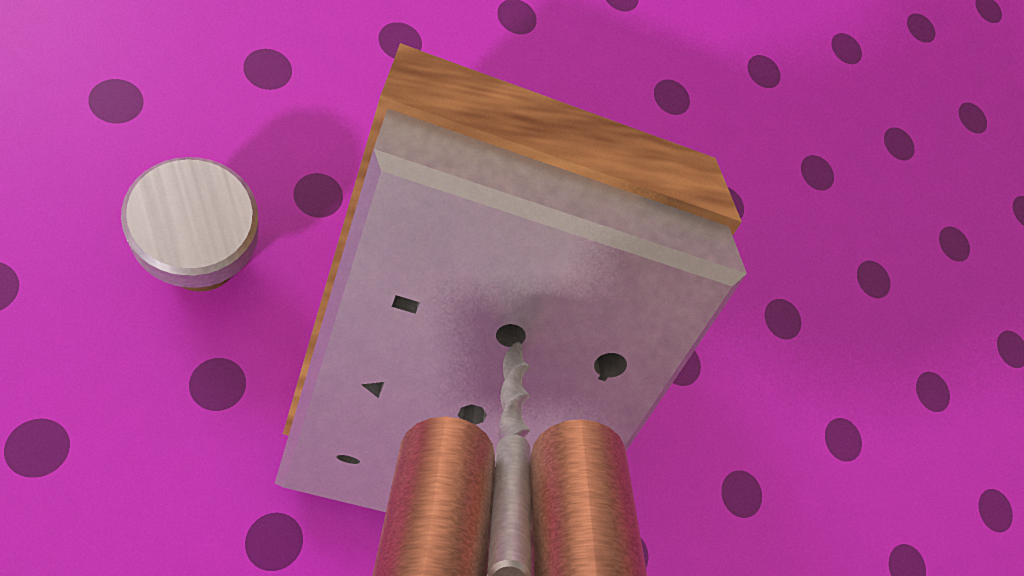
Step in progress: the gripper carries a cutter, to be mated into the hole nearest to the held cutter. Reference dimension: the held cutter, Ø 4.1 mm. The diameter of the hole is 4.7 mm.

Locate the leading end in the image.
[516, 353]
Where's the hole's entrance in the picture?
[510, 335]
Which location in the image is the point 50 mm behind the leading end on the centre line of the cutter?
[510, 546]
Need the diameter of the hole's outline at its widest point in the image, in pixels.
30 px
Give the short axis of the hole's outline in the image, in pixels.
23 px
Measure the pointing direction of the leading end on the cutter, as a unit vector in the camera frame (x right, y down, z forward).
[0.02, -0.30, 0.96]
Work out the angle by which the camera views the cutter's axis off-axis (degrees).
22°
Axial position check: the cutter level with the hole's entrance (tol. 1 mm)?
Yes
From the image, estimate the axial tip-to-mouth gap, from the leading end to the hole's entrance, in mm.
0.8 mm
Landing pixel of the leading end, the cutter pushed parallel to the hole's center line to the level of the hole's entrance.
[516, 350]
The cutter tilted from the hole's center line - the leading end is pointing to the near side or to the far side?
Far side
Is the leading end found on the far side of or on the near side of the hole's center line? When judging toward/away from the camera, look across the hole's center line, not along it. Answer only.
Far side
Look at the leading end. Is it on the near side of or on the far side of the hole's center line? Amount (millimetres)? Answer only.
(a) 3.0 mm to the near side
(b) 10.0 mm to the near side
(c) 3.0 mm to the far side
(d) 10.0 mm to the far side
c
